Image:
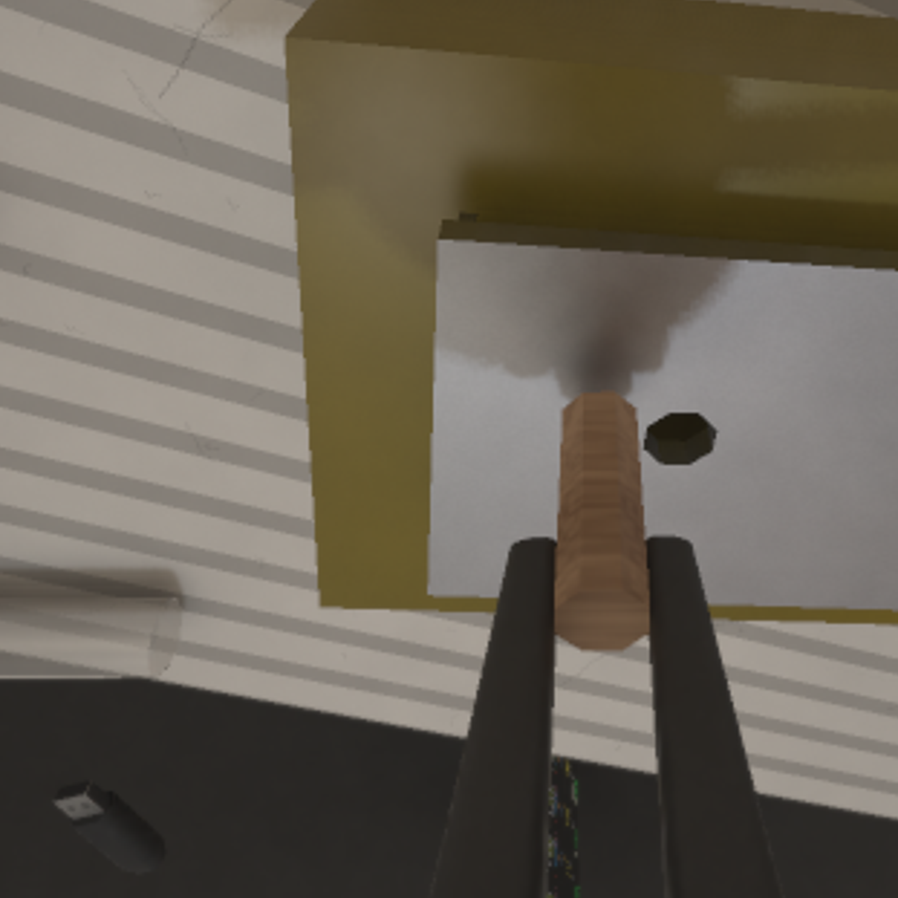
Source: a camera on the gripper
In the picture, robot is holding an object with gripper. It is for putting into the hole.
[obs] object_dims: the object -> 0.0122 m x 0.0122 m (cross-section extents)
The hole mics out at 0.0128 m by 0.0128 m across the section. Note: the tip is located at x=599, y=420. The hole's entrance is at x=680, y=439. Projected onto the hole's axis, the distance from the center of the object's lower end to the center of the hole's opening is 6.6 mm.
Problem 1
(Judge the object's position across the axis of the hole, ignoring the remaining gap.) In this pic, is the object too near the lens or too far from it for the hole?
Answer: Too near
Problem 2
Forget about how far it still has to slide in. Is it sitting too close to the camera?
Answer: Yes
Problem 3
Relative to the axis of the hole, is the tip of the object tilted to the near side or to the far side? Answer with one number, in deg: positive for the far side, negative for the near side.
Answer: 1
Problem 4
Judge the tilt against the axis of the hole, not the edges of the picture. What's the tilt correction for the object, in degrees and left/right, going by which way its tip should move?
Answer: 2° left
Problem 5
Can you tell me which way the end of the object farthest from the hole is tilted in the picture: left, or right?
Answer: Left
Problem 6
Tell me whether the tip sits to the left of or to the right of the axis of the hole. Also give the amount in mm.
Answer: 13.4 mm left
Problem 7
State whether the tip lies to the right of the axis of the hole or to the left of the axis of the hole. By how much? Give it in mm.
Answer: 13.4 mm left
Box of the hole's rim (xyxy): [643, 412, 716, 465]
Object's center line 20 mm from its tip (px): x=600, y=522
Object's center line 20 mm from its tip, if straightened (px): x=605, y=523
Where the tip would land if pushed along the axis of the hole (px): x=598, y=391
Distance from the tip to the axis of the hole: 19.0 mm
